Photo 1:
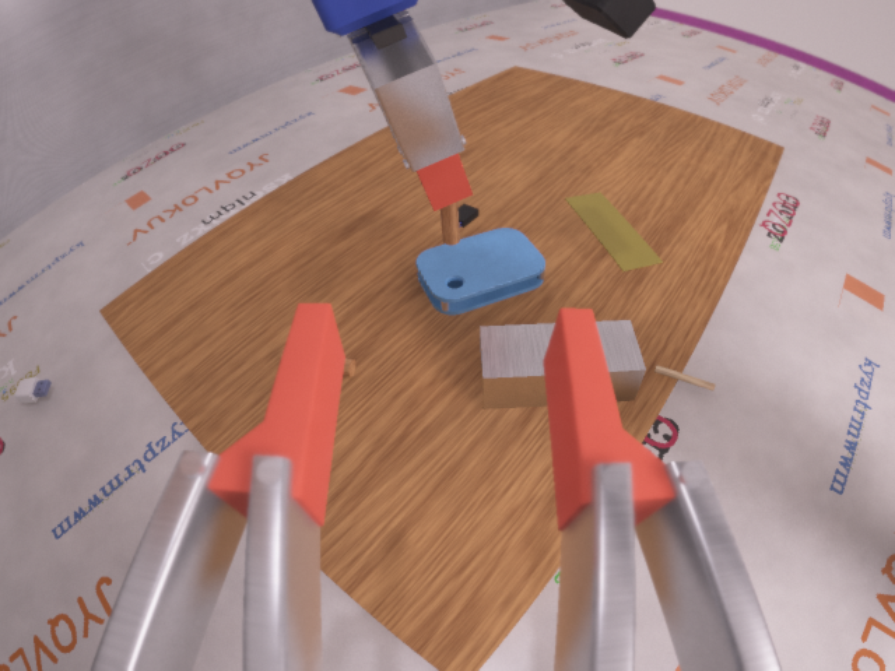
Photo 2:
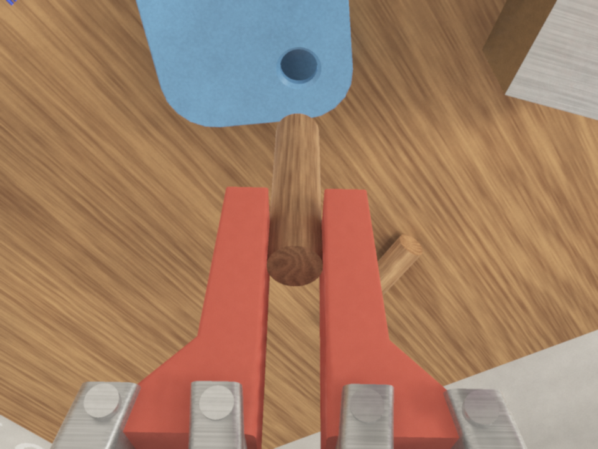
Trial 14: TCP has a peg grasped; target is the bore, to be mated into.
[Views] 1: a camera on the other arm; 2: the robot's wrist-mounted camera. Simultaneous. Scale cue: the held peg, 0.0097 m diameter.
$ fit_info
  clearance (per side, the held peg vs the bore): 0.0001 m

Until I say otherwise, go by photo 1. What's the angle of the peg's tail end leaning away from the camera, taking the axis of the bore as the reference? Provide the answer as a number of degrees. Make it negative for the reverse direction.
0.0
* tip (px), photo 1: (451, 240)
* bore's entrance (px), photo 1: (454, 281)
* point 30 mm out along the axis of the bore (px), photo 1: (451, 242)
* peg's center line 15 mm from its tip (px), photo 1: (449, 218)
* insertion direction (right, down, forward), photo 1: [0.07, 0.67, 0.74]
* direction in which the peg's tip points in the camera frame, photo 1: [0.07, 0.67, 0.74]
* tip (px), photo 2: (297, 132)
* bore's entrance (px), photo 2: (298, 68)
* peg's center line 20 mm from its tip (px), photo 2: (296, 185)
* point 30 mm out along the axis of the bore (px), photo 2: (297, 128)
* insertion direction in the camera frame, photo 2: [0.01, -0.65, 0.76]
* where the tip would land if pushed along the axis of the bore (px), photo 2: (298, 68)
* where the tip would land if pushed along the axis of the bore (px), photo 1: (454, 281)
